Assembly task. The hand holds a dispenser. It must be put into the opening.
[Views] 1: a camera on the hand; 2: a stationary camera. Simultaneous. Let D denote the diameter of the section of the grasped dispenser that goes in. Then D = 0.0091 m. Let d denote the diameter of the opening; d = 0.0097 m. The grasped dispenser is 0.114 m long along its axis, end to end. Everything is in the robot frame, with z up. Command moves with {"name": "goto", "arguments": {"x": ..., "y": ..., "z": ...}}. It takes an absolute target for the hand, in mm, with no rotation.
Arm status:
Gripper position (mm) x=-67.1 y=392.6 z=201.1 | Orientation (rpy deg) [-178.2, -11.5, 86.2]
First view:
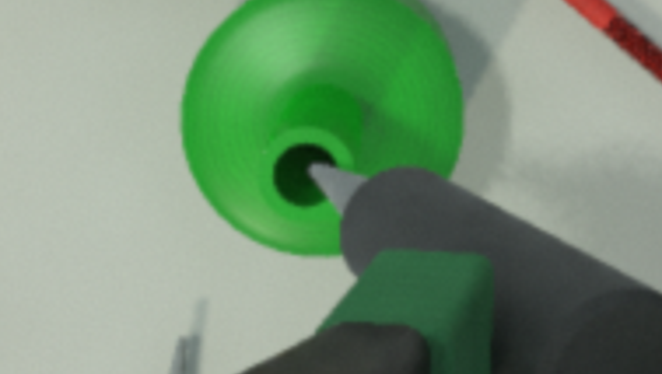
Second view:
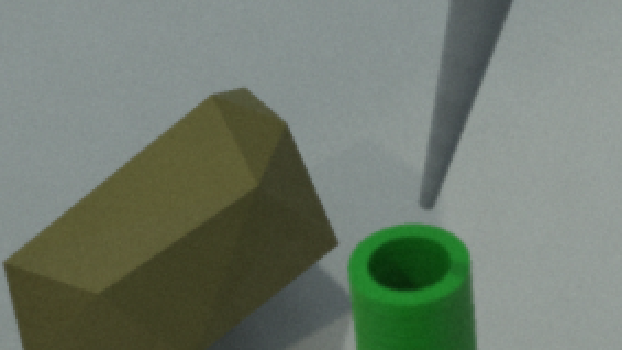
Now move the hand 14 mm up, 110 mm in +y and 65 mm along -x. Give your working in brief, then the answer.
Now at x=-67.1 y=392.6 z=201.1
Move by x=-65.0 y=110.0 z=14.0
x: -67.1 - 65.0 = -132.1
y: 392.6 + 110.0 = 502.6
z: 201.1 + 14.0 = 215.1
Final answer: {"name": "goto", "arguments": {"x": -132.1, "y": 502.6, "z": 215.1}}
